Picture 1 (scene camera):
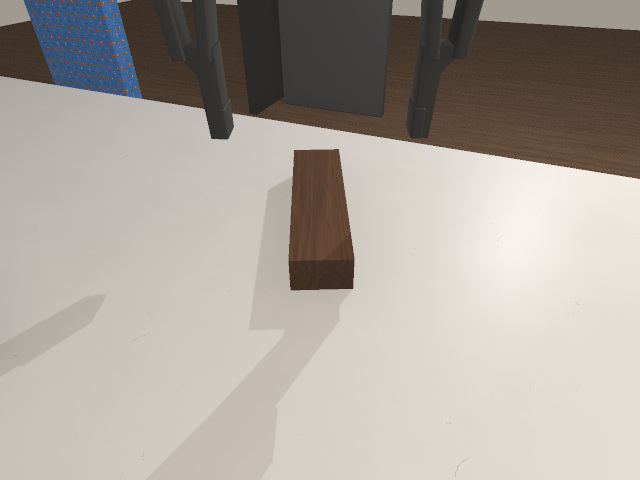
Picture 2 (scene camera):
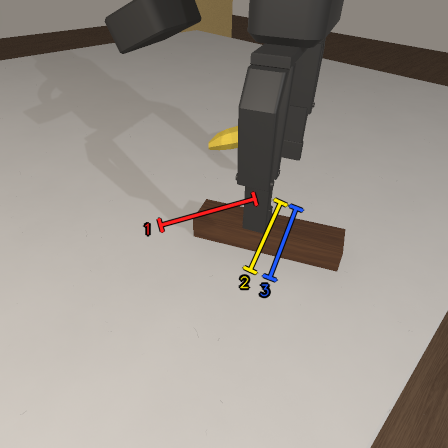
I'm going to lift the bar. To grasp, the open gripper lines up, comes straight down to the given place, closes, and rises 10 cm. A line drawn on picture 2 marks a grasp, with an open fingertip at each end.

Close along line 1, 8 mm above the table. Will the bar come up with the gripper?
No
